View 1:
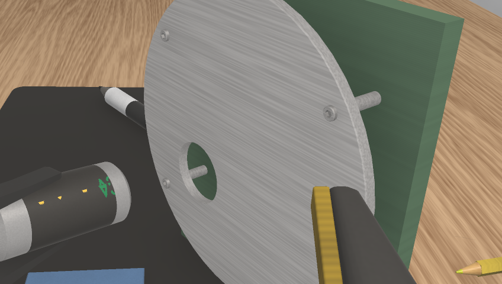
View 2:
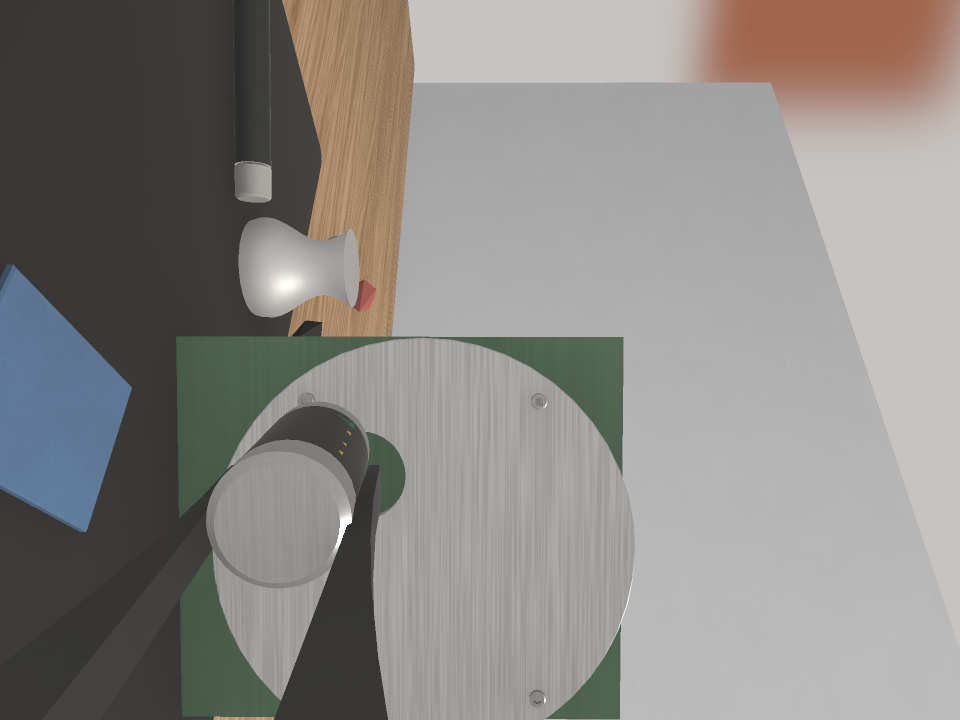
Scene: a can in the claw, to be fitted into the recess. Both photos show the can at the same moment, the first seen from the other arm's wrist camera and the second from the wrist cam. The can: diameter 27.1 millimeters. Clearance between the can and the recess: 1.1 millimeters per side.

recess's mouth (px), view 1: (197, 173)
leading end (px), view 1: (115, 190)
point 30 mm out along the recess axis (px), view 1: (140, 193)
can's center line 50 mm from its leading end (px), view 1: (4, 222)
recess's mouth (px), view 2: (360, 475)
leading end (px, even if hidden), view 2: (320, 448)
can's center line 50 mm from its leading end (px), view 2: (285, 511)
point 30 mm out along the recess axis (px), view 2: (340, 498)
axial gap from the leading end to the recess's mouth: 34 mm
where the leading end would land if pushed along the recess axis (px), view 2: (345, 431)
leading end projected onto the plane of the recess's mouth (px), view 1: (179, 169)

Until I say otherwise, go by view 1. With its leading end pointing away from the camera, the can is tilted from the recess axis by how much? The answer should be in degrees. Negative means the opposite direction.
7

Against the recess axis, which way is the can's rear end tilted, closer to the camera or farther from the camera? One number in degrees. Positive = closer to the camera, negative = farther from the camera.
7

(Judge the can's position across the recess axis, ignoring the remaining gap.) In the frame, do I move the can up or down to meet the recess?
down

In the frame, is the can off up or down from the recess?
up

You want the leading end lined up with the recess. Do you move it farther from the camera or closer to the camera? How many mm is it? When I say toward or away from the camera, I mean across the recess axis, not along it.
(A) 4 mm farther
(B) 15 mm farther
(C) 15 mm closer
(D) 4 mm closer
C

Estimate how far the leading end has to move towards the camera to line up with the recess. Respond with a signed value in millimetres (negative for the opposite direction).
15
